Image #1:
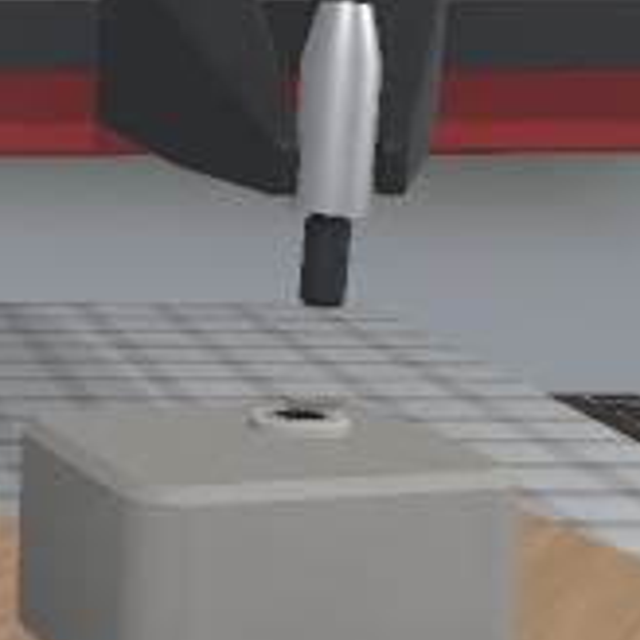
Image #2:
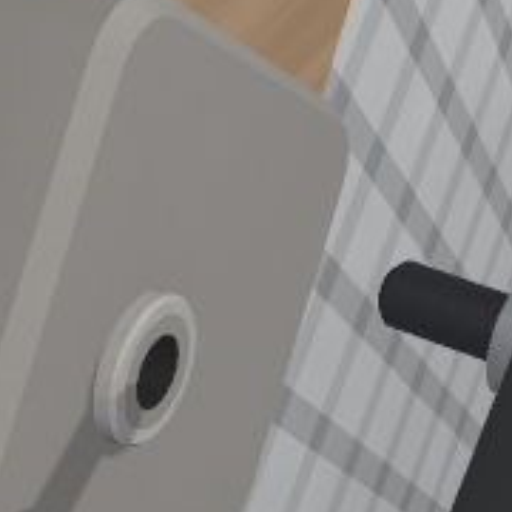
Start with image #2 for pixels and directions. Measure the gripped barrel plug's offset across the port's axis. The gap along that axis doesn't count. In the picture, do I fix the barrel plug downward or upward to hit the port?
Fix it downward in the picture.

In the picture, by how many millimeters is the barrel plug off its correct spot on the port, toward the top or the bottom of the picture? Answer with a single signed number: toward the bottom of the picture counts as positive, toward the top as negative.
-11.4 mm

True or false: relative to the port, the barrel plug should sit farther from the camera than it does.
False

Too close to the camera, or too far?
Too far.

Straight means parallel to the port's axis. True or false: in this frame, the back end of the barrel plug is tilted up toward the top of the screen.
False

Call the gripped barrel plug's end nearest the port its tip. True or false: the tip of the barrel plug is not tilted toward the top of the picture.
False

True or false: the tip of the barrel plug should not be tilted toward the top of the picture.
True

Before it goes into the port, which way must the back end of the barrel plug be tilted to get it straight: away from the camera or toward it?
The back end must be tilted 5.1° away from the camera.

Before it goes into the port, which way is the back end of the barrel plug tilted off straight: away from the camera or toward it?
The back end is tilted 5.1° toward the camera.

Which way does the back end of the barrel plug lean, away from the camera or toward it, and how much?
Toward the camera, 5.1 degrees.
